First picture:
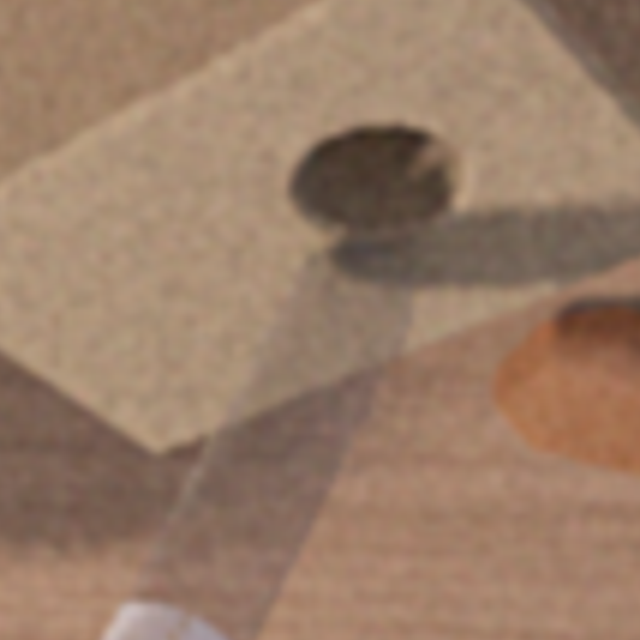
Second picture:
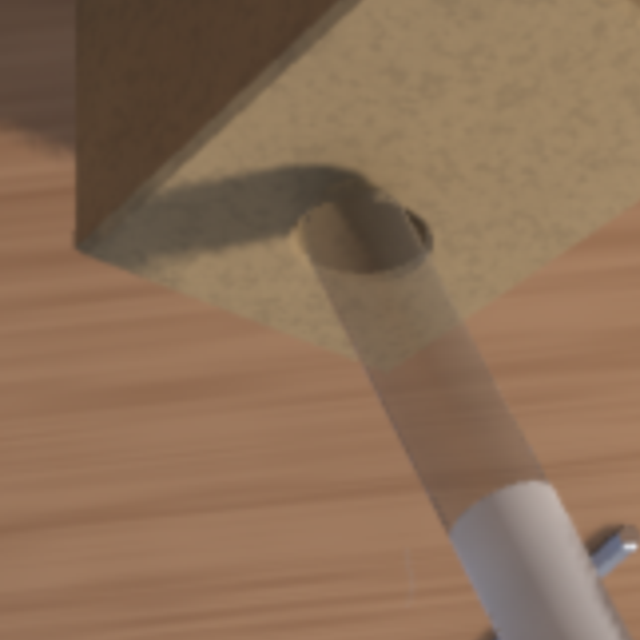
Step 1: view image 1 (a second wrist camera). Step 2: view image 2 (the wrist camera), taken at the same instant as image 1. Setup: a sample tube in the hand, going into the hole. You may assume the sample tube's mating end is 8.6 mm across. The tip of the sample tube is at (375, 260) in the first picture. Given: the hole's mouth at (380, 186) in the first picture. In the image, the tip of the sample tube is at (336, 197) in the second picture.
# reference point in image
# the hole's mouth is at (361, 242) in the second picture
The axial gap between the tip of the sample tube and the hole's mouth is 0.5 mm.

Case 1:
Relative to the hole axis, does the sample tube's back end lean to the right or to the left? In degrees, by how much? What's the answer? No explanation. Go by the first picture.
left, 21 degrees

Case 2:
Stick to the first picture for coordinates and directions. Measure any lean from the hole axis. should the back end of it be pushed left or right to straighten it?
right

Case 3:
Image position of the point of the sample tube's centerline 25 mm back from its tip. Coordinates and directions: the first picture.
(222, 559)

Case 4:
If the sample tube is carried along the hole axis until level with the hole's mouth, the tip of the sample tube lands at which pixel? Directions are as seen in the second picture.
(336, 191)

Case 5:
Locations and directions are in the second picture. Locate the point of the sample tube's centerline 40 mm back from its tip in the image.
(550, 609)

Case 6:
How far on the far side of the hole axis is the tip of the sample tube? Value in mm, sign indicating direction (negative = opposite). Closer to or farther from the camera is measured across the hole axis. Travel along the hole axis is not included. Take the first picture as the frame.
7.1

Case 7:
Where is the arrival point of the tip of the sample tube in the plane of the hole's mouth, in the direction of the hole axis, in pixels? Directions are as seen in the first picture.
(375, 253)

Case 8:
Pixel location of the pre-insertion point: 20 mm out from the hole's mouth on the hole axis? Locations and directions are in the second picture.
(371, 455)

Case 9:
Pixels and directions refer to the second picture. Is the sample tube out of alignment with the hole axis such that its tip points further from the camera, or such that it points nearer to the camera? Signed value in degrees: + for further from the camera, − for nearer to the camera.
4

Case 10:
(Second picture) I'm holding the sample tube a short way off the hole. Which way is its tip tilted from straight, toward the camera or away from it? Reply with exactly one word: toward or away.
away
